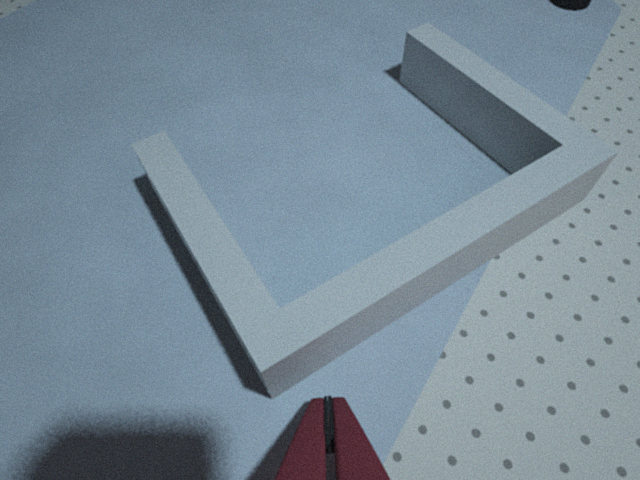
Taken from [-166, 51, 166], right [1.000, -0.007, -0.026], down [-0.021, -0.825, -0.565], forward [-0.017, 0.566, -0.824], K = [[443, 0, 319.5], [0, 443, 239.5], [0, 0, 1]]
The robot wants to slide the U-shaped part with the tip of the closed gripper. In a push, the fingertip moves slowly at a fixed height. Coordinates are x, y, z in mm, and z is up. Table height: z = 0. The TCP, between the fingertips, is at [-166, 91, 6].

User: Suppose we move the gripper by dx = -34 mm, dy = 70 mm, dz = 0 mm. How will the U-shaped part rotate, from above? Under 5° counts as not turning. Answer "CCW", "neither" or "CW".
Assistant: CW

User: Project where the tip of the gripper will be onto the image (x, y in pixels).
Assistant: [248, 241]

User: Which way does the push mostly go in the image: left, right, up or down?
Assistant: up

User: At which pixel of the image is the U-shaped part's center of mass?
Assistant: [392, 200]

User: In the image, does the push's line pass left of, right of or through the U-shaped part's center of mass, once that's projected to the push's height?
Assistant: Left of it
